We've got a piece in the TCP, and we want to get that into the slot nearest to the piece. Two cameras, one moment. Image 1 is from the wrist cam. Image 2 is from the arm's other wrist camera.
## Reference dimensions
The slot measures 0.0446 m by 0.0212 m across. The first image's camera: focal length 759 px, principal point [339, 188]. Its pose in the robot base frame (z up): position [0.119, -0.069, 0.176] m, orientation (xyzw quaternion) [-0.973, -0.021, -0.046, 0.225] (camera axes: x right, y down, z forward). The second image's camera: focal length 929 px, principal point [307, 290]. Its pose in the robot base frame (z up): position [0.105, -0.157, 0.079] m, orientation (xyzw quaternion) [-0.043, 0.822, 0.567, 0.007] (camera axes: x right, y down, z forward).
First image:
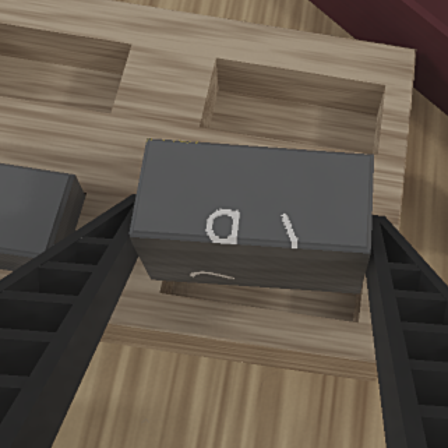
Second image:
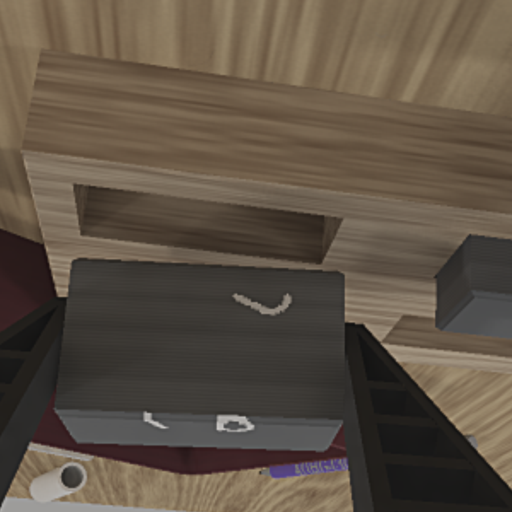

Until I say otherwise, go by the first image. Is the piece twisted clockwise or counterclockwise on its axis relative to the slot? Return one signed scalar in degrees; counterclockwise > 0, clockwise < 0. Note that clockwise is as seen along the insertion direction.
+4
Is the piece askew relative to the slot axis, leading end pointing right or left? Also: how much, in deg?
3° right
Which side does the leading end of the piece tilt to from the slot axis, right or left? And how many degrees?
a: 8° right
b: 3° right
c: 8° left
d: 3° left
b
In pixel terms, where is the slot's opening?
[267, 263]
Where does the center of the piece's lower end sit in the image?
[260, 243]
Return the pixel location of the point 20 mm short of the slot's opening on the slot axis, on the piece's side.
[268, 229]
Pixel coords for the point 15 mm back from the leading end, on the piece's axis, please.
[257, 215]
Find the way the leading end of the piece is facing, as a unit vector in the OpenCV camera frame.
[-0.06, 0.43, 0.90]
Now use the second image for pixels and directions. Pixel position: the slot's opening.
[206, 227]
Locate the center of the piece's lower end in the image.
[210, 285]
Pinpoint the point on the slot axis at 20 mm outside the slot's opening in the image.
[194, 336]
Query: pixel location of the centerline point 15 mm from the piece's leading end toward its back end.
[205, 369]
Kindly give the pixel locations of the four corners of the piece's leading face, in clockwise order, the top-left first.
[79, 257], [338, 270], [325, 309], [92, 298]
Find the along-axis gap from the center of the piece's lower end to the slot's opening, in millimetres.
10.5
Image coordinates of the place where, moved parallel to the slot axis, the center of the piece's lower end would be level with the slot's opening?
[216, 229]
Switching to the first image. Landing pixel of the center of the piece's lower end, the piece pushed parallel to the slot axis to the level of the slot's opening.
[260, 260]
